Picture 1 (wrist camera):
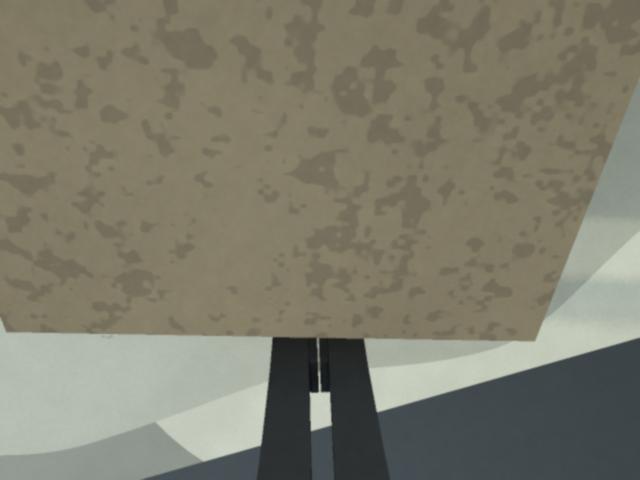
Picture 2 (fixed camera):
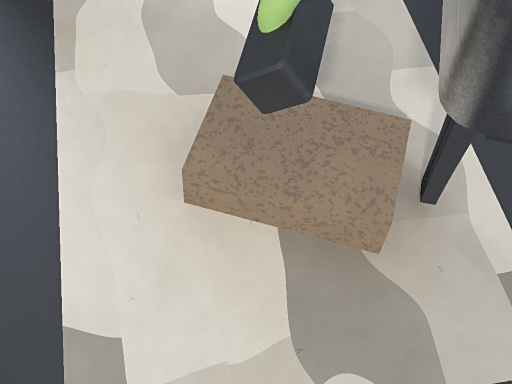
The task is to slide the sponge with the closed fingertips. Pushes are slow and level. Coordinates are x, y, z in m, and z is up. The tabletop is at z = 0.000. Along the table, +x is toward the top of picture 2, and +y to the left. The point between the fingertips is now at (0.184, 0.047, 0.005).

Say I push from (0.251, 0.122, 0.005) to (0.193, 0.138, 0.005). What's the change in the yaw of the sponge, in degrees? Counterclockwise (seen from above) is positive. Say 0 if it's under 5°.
34
